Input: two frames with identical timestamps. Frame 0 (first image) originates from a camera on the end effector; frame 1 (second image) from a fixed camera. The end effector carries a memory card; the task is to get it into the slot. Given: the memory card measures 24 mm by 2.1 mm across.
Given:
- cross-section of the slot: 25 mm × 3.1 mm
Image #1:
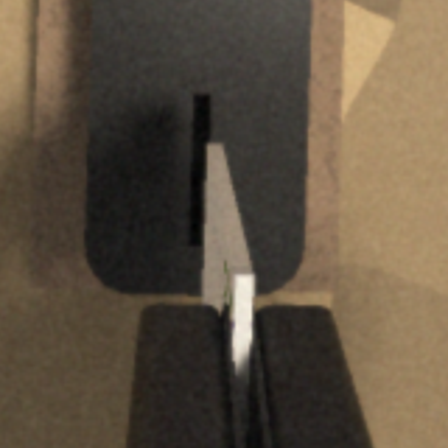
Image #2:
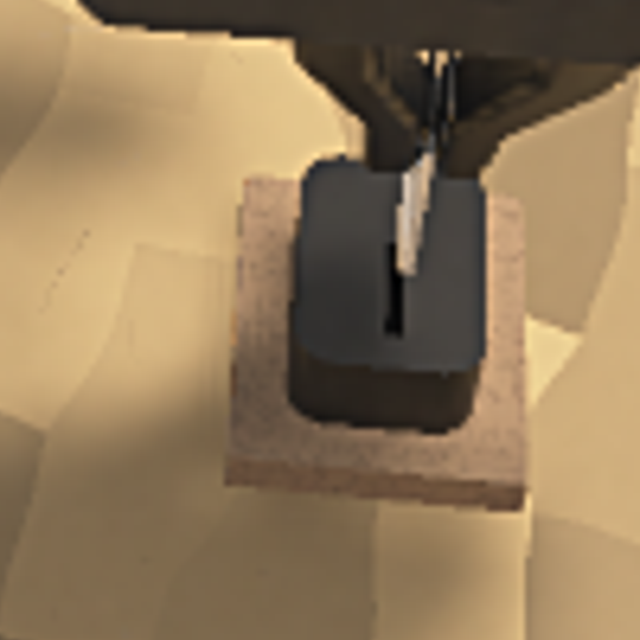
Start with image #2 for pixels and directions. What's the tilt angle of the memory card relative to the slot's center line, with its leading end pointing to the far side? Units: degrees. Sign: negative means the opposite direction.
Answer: 0
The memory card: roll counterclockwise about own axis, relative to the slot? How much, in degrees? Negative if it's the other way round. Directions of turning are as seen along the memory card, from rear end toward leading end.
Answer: 0
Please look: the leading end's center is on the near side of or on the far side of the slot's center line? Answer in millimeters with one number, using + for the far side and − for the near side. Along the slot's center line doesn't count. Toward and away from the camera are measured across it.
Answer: 0.1
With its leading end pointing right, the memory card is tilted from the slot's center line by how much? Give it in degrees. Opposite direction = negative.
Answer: 0
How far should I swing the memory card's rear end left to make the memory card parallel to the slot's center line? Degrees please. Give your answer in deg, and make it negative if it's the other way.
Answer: 0
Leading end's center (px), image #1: (212, 226)
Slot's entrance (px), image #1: (200, 170)
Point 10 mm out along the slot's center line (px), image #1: (205, 201)
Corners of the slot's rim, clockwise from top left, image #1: (193, 93), (212, 93), (207, 247), (188, 246)
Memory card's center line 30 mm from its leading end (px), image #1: (238, 373)
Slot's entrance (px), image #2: (394, 289)
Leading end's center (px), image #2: (406, 228)
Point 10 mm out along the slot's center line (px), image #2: (400, 254)
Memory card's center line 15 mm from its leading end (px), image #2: (416, 173)
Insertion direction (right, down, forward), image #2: [0.05, 0.66, 0.75]
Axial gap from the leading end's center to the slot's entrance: 17.4 mm
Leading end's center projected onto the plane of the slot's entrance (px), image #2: (395, 289)
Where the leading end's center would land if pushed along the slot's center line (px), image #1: (201, 169)
